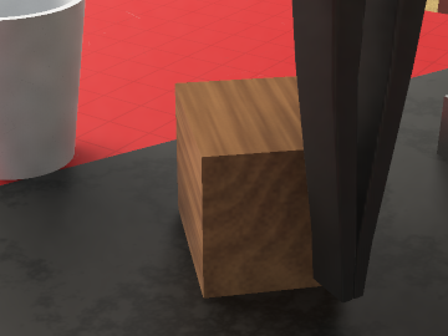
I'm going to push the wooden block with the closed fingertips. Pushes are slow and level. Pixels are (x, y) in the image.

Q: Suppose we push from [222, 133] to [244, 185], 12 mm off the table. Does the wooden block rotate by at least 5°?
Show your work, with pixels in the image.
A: In the image, it goes mostly down.
The center of mass is at [256, 180]. Projected to the push's height, it's at [256, 216].
The push's line passes through the center of mass.
Pushing down, through the center of mass, slides it with almost no turn.
Answer: No.
